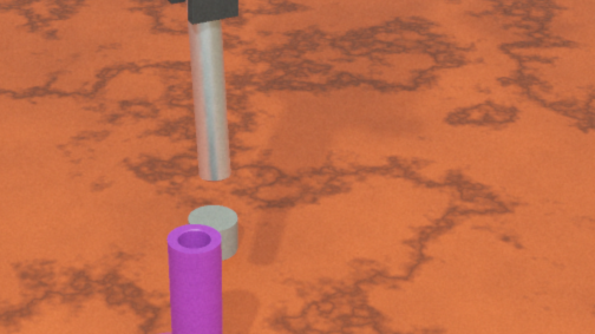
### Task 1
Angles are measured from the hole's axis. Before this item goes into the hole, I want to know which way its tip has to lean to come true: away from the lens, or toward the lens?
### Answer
Away from the lens

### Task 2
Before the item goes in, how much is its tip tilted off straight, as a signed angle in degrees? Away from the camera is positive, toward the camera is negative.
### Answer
-7°

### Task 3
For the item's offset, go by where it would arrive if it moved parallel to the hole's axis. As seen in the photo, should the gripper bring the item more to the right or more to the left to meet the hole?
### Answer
It should bring it more to the left.

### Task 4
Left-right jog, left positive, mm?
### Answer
7 mm

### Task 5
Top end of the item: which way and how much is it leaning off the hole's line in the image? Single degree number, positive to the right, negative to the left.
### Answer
-3°

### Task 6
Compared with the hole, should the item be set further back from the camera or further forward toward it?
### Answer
Further forward
